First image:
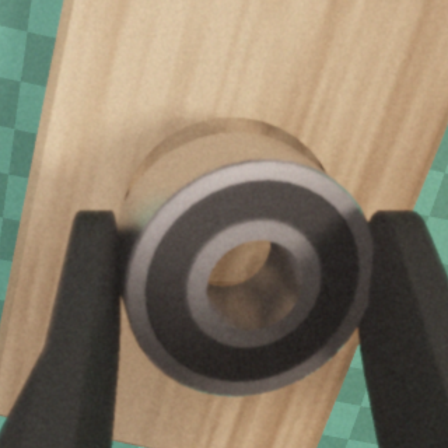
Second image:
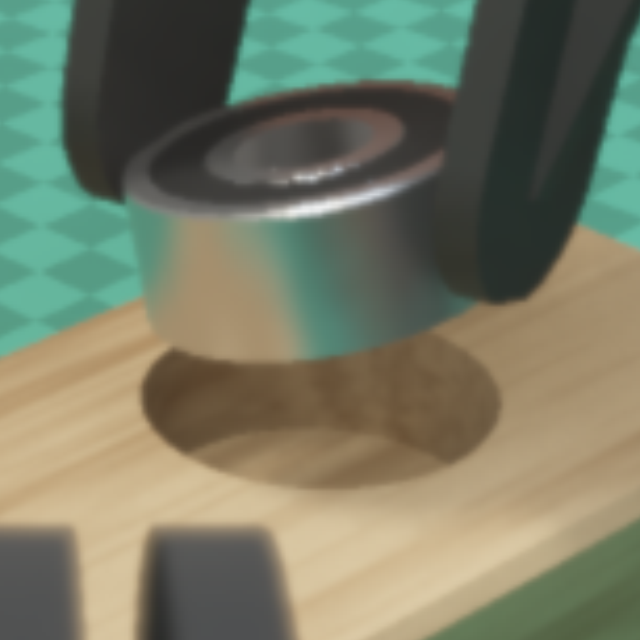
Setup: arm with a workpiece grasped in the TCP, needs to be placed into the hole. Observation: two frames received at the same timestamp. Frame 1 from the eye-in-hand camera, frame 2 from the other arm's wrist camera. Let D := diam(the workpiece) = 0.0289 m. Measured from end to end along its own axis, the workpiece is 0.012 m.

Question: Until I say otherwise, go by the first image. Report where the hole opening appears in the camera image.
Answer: (229, 222)
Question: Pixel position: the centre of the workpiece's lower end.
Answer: (228, 246)
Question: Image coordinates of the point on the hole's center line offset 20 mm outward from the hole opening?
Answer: (237, 286)
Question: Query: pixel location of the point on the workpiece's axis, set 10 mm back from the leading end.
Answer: (250, 279)
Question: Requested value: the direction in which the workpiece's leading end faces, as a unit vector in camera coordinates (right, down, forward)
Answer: [-0.21, -0.37, 0.91]
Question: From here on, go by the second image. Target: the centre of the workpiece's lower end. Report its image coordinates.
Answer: (325, 284)
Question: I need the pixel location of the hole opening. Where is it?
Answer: (319, 395)
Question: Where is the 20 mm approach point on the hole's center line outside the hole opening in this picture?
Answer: (330, 172)
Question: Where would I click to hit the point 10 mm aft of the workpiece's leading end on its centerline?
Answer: (307, 166)
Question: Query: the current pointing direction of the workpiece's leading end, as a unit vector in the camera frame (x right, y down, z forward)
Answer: [0.21, 0.86, 0.46]
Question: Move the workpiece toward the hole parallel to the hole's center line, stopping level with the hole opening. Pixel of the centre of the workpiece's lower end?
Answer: (319, 403)
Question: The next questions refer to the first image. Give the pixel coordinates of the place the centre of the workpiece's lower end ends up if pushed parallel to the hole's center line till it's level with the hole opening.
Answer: (224, 215)
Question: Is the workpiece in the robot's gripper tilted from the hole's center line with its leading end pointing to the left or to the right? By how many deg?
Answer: Left, 12°
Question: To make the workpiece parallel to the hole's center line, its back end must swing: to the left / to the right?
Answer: Left
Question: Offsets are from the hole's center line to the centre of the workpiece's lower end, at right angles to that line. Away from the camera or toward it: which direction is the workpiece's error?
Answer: Toward the camera.
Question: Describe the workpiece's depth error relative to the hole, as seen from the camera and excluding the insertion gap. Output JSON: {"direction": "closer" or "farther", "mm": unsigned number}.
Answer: {"direction": "closer", "mm": 1.2}
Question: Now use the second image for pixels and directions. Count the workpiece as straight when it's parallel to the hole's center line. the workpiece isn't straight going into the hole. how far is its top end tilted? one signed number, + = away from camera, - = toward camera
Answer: +5°
